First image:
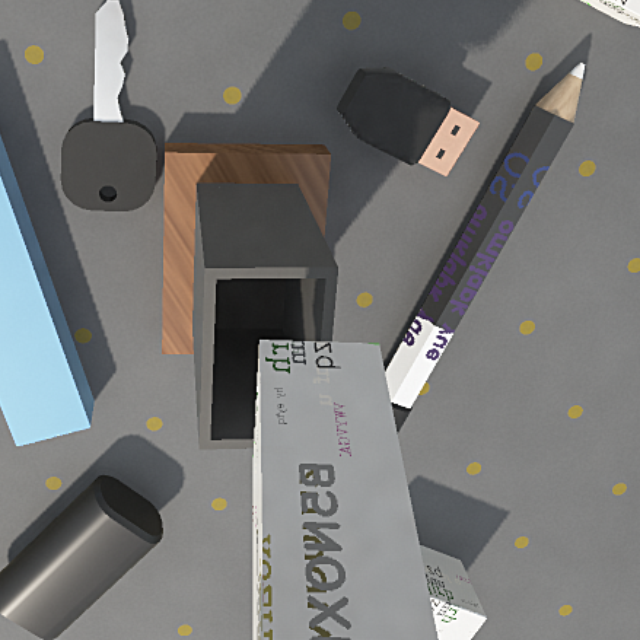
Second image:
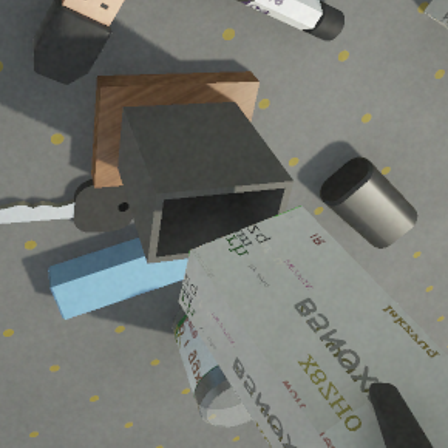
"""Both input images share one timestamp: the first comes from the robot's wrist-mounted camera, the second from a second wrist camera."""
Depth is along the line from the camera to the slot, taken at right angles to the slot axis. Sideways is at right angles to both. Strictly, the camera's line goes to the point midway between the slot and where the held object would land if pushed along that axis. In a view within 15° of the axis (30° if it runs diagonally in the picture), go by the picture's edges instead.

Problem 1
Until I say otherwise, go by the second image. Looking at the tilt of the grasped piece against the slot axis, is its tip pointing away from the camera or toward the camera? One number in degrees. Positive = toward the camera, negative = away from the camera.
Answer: +12
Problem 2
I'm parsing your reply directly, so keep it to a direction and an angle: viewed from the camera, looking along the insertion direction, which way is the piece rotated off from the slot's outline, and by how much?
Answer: counterclockwise 2°
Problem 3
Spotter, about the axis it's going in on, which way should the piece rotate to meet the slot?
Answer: Clockwise
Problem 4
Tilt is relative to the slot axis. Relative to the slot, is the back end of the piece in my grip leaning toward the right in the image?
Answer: Yes
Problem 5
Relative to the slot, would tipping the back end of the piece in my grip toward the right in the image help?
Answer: No
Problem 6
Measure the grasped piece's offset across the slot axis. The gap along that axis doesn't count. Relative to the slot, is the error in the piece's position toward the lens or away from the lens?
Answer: Toward the lens
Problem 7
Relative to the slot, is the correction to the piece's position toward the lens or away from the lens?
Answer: Away from the lens
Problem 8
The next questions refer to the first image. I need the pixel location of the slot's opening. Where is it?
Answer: (266, 361)
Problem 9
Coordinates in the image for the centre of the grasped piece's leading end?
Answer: (311, 409)
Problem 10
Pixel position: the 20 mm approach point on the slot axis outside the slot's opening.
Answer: (284, 443)
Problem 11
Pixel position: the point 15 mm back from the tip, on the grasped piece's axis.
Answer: (319, 504)
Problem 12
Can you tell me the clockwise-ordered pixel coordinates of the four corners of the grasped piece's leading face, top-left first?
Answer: (259, 338), (378, 342), (356, 471), (252, 467)
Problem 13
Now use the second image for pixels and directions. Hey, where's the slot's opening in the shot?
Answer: (220, 222)
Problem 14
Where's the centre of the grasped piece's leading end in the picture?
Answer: (240, 251)
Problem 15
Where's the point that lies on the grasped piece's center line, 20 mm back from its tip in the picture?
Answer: (300, 327)
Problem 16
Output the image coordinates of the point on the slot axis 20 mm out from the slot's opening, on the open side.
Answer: (252, 285)
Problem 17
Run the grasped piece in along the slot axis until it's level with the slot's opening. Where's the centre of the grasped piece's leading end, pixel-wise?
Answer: (218, 207)
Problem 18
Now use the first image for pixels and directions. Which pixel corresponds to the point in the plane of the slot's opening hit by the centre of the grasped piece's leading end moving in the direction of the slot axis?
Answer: (295, 353)
